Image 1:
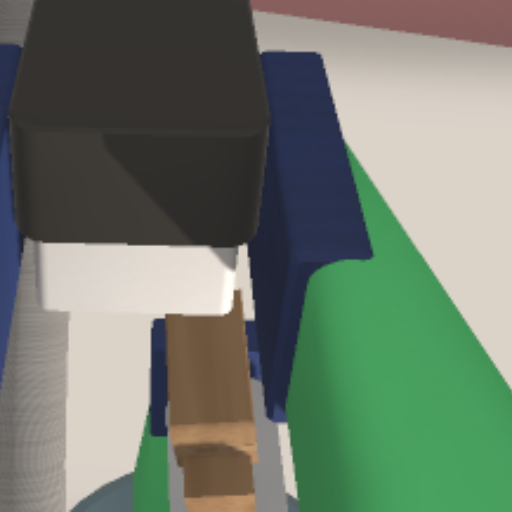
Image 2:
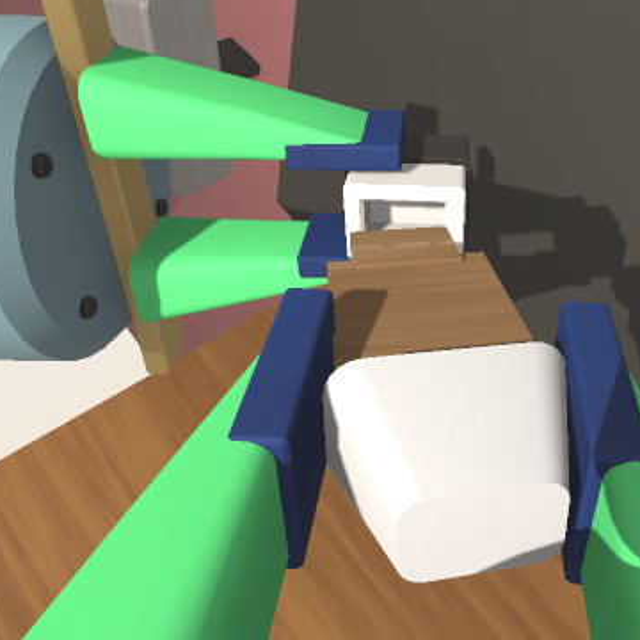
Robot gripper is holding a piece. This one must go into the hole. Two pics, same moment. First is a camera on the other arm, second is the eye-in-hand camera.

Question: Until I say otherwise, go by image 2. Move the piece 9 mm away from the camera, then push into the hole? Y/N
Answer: No. Tilt the piece's back end 12° left and 10° away from the camera, pivoting on its tip. Then make that move, and push it straight in.
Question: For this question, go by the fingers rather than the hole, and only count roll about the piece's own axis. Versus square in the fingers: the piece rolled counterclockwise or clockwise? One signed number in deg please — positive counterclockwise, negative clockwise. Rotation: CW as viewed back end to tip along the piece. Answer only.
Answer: 1
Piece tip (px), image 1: (206, 354)
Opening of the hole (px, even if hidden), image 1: (136, 215)
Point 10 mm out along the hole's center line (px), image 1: (135, 279)
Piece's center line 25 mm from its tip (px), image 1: (218, 430)
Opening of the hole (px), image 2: (404, 225)
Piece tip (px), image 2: (398, 253)
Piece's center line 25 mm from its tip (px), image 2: (422, 331)
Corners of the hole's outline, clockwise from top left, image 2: (363, 202), (445, 205), (444, 247), (365, 245)
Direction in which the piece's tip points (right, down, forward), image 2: [-0.20, -0.38, 0.90]
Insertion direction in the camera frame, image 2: [0.03, -0.51, 0.86]
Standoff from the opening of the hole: 24 mm
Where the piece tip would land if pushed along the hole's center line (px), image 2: (409, 188)
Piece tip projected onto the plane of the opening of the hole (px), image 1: (219, 210)
